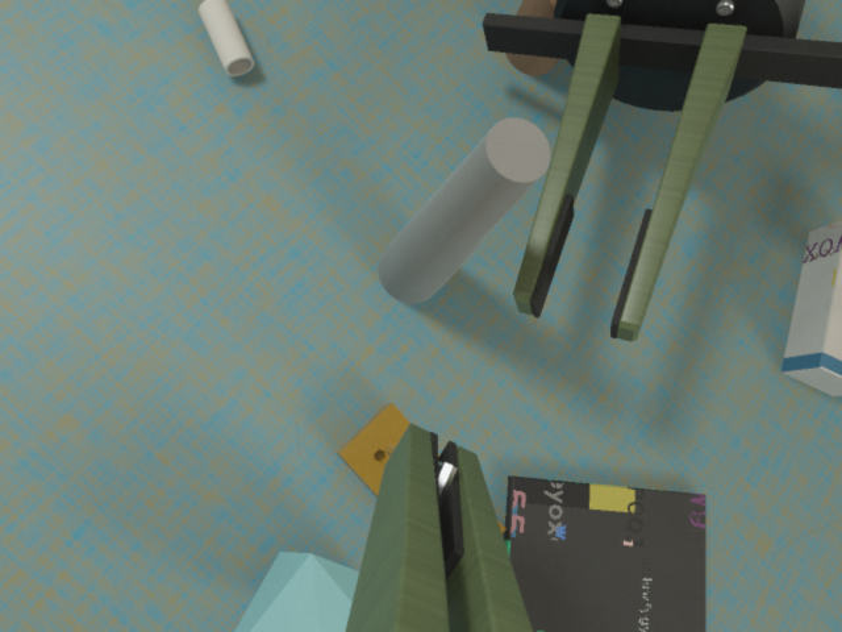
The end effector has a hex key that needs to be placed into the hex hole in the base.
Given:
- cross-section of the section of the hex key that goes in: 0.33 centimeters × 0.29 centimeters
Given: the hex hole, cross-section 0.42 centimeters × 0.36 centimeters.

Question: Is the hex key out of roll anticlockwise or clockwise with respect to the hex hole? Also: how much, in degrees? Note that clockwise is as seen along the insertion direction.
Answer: Unclear from this view: somewhere between 4° anticlockwise and 36° anticlockwise. I'd look again from closer, or from another side.

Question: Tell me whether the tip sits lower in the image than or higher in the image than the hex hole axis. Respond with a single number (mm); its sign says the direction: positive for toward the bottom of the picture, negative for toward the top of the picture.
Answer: -2

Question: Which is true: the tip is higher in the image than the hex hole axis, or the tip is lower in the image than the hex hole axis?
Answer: Higher

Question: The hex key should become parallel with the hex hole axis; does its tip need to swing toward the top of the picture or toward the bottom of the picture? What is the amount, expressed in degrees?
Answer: Down, 2°

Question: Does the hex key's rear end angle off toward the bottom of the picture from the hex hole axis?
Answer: Yes

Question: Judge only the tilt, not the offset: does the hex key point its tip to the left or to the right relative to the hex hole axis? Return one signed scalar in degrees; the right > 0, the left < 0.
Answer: 1

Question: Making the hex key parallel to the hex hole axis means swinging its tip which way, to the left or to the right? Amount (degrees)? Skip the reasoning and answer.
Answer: Left, 1°
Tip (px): (390, 450)
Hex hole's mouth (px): (380, 455)
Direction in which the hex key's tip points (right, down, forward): [-0.22, 0.15, 0.96]
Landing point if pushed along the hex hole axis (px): (385, 449)
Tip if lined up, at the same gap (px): (384, 456)
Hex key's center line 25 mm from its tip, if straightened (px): (406, 452)
